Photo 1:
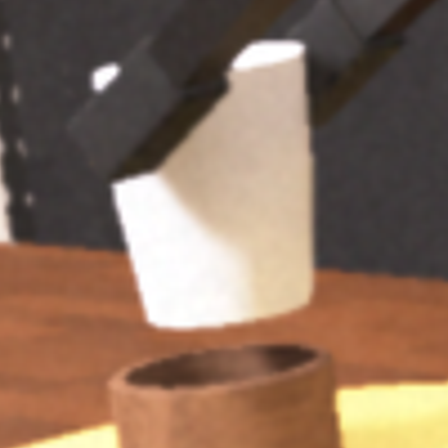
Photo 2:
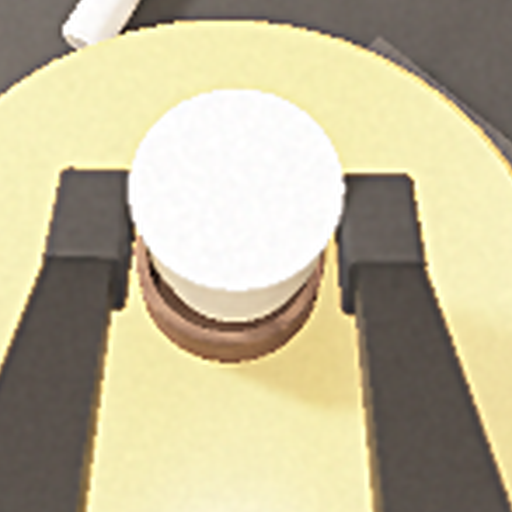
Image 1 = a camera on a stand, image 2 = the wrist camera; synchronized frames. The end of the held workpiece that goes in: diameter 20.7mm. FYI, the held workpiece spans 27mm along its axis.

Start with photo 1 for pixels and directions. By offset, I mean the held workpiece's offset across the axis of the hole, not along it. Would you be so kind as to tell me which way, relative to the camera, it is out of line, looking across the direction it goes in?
Toward the camera
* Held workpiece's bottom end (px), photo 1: (229, 308)
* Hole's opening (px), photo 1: (219, 366)
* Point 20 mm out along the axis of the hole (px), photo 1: (196, 182)
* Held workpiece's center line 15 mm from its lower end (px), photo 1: (212, 170)
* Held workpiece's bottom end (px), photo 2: (234, 253)
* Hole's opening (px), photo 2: (230, 252)
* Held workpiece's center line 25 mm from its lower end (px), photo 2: (236, 191)
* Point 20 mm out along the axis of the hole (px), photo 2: (230, 205)
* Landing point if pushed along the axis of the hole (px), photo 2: (234, 266)
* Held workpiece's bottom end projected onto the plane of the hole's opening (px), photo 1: (237, 365)
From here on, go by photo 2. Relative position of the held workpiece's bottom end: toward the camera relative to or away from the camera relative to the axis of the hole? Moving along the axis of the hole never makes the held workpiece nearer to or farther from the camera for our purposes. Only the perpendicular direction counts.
Toward
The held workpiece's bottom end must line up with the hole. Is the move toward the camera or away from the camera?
Away
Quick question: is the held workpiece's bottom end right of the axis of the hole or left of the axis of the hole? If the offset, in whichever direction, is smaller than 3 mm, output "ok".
ok
